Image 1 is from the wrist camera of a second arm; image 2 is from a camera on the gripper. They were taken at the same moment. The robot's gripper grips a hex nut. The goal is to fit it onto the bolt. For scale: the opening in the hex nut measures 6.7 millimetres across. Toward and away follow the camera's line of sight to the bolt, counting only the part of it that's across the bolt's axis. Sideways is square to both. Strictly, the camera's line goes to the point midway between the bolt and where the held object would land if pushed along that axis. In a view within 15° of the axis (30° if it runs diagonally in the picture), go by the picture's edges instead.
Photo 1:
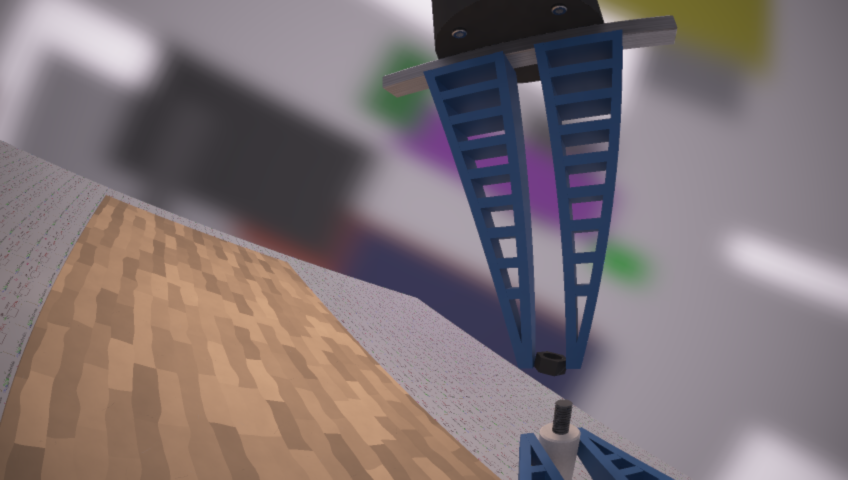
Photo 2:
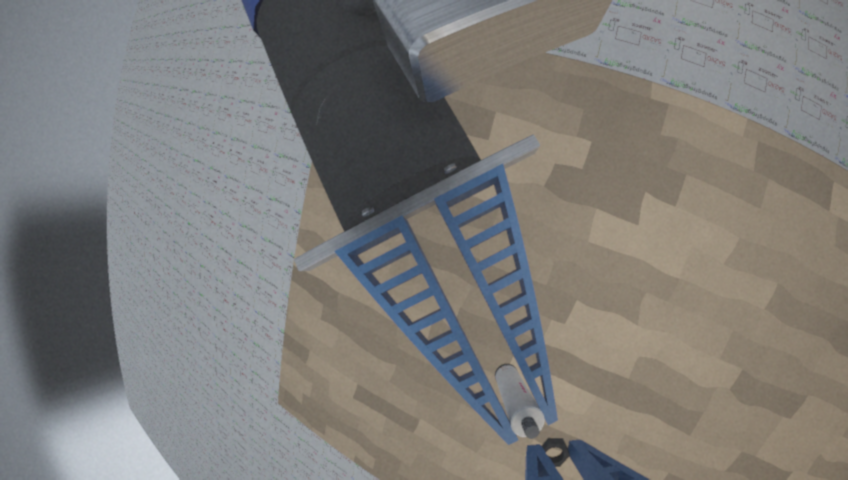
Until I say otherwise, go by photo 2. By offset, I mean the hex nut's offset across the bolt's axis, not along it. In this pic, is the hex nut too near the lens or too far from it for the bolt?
Too far
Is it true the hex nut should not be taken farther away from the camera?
Yes
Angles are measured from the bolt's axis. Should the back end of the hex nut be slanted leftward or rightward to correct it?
It should be slanted rightward.
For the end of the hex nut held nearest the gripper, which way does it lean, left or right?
left
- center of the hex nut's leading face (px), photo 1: (549, 370)
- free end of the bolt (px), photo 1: (564, 402)
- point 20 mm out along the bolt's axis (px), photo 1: (570, 345)
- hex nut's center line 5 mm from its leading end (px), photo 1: (552, 356)
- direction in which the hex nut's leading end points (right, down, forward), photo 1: [-0.16, 0.99, 0.03]
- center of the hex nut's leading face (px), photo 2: (553, 448)
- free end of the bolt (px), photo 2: (532, 432)
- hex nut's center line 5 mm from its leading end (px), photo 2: (554, 455)
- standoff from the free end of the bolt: 9.6 mm
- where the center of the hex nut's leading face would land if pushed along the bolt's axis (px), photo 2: (548, 438)
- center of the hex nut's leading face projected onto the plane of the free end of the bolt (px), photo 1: (546, 396)
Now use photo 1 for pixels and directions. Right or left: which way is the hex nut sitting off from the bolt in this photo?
left
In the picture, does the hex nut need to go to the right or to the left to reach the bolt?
It needs to go to the right.
